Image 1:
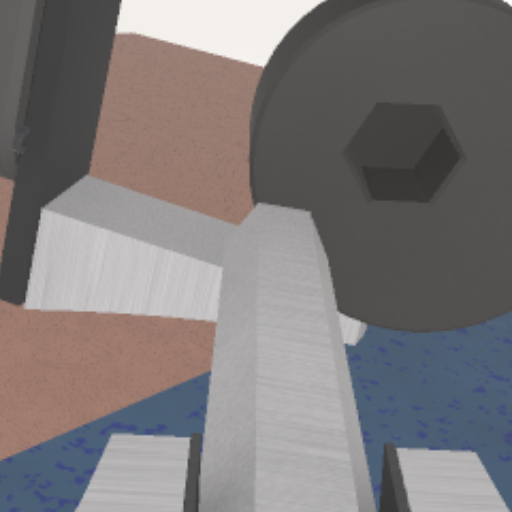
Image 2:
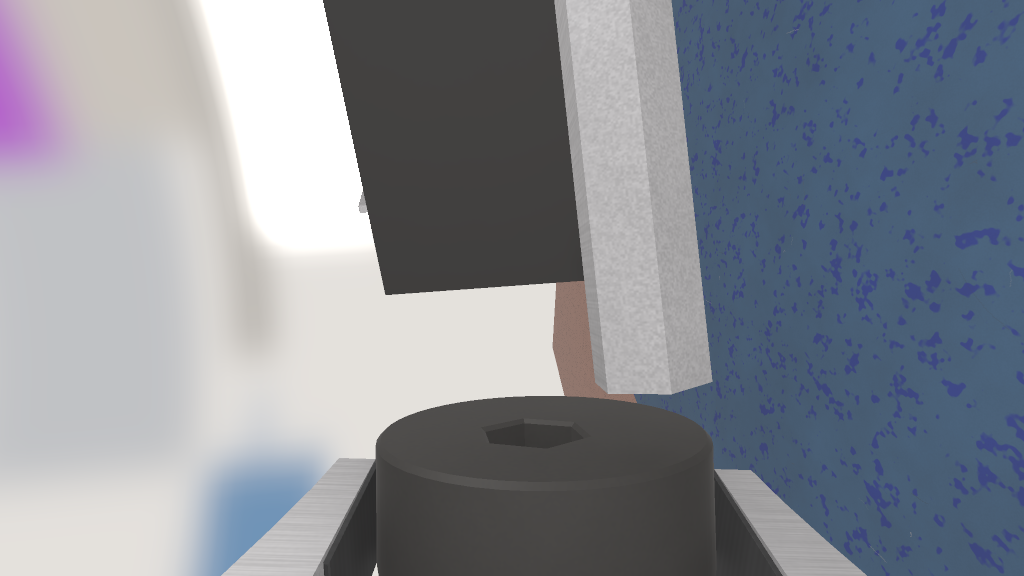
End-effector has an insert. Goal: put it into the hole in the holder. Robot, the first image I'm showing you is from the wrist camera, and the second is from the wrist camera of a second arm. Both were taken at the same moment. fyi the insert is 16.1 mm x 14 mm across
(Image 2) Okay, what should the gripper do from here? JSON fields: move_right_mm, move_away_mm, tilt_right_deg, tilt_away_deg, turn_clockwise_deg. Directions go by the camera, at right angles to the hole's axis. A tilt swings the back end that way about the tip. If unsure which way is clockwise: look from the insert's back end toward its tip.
{"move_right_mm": -18.2, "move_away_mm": 15.9, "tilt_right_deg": 5, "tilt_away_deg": 2, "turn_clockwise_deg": -7}
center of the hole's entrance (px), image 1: (404, 156)
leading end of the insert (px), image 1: (276, 250)
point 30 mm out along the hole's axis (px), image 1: (435, 225)
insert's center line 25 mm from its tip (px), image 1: (279, 309)
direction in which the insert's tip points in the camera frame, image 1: [0.04, -0.12, 0.99]
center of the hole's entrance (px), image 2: (533, 431)
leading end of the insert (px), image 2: (650, 382)
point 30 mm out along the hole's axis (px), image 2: (530, 261)
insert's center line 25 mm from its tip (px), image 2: (631, 203)
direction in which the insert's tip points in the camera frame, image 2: [0.11, 0.99, 0.00]
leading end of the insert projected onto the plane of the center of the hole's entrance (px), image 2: (652, 464)
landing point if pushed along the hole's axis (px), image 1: (275, 222)
